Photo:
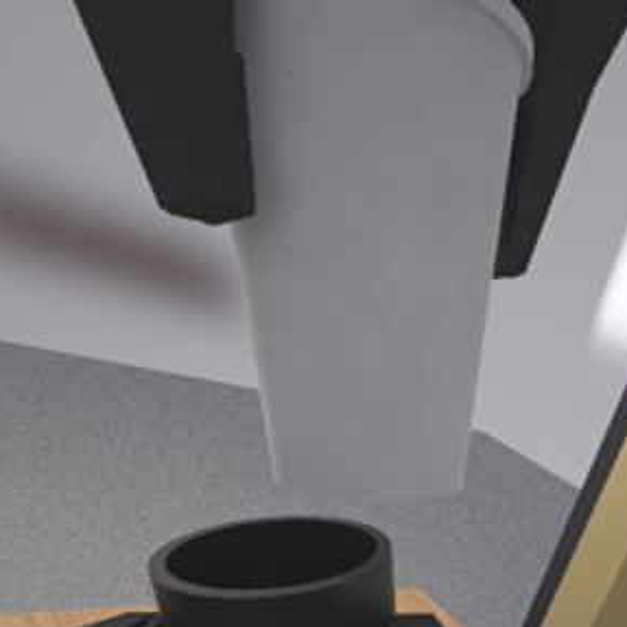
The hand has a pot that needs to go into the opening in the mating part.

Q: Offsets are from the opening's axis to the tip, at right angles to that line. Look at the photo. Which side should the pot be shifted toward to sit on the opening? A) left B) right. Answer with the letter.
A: A

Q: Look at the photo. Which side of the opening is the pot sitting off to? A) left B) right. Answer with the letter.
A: B

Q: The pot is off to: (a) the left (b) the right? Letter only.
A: b

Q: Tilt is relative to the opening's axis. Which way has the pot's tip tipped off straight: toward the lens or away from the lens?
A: Toward the lens, by 4°.

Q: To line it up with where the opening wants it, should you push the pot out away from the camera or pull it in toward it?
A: Pull in

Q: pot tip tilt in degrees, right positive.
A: -4

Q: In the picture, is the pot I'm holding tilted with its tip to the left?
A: Yes
